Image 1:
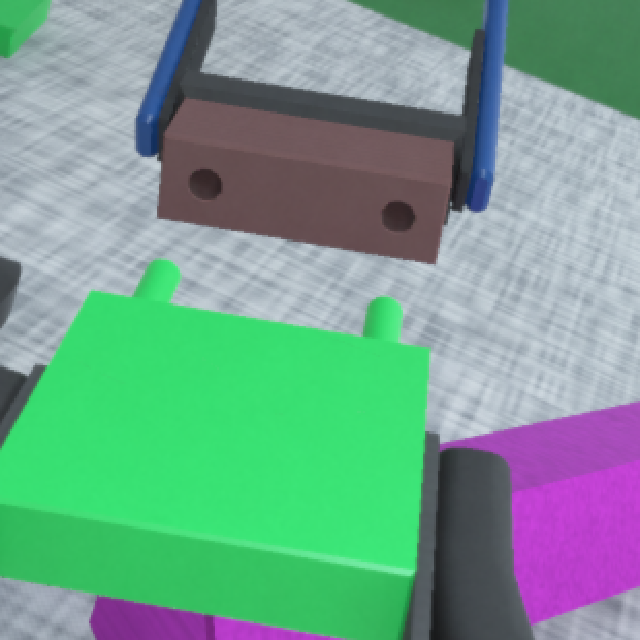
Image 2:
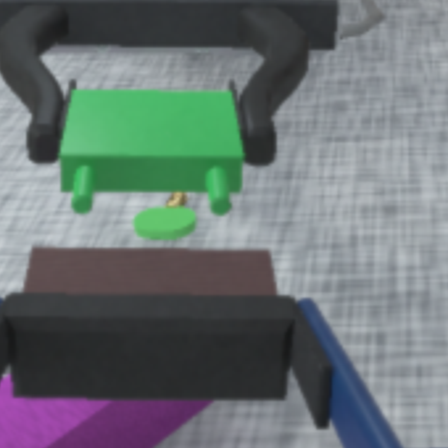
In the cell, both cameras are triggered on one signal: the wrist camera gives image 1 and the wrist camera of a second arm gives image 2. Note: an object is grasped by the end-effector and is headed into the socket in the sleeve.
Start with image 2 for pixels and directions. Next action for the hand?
It's lined up and straight, so guide it straight in.
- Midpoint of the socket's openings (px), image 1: (300, 201)
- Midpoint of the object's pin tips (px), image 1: (274, 291)
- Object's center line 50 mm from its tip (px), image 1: (199, 538)
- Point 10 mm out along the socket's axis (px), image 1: (292, 230)
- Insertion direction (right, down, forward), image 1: [0.10, -0.40, 0.91]
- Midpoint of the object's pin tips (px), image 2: (151, 206)
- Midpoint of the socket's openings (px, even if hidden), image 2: (150, 279)
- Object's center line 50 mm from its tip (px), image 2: (151, 114)
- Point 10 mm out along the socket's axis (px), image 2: (150, 251)
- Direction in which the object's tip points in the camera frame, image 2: [-0.01, 0.47, -0.88]
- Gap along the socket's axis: 28 mm
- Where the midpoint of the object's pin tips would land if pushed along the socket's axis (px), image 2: (150, 279)
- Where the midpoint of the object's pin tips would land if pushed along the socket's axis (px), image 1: (300, 201)
